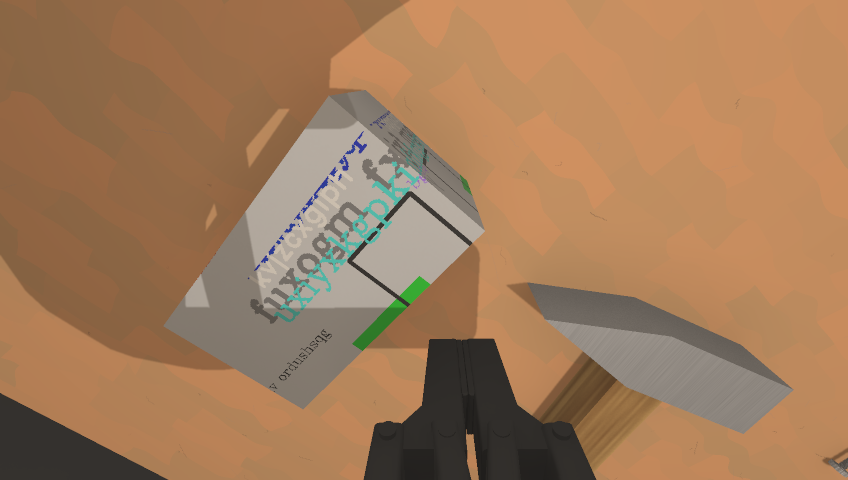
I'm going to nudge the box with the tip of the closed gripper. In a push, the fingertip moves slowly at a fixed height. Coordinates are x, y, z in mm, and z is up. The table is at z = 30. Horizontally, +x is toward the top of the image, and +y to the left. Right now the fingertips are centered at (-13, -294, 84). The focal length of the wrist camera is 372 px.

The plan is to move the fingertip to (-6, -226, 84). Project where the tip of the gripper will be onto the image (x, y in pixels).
(270, 341)

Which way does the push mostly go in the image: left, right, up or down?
left

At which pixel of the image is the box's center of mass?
(335, 243)

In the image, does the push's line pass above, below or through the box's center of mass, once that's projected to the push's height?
Below it

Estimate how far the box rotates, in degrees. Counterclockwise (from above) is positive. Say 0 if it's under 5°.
-34
